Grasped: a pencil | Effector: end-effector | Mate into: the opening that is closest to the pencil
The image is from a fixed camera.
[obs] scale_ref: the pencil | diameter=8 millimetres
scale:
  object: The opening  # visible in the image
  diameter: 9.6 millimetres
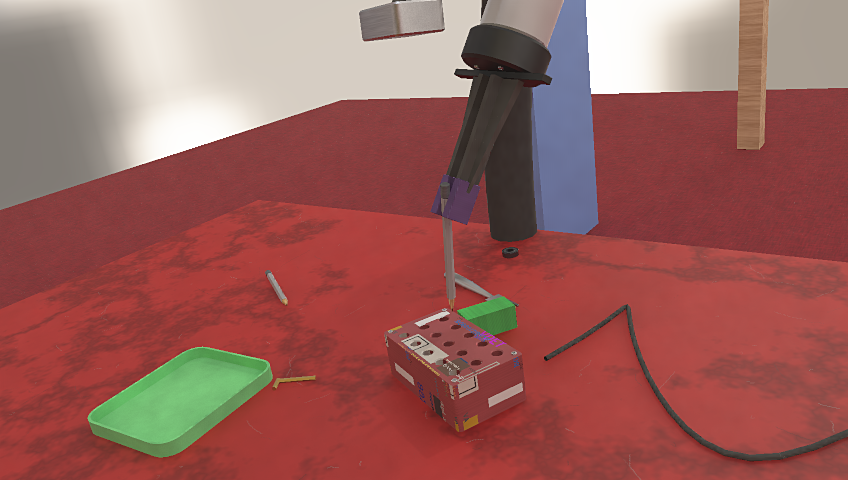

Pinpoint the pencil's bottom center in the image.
(452, 311)
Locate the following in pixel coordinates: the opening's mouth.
(455, 326)
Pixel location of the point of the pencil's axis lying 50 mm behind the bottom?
(449, 264)
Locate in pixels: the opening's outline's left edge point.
(450, 327)
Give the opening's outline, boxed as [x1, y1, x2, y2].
[450, 323, 460, 328]
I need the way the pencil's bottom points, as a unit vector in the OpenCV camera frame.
[0.07, 0.88, 0.46]
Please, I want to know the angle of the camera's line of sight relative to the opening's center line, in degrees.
62°
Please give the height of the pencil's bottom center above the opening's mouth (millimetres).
16 mm
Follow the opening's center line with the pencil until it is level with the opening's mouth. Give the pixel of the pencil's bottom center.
(454, 326)
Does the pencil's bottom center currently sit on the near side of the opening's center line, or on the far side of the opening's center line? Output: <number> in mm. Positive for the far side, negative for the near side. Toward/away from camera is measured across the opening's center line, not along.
-1
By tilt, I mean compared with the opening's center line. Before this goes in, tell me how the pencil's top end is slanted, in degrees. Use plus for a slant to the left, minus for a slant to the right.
-4°
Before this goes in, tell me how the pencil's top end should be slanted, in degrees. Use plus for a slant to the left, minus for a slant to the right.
+4°
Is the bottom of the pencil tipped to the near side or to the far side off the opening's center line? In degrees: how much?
Far side, 7°
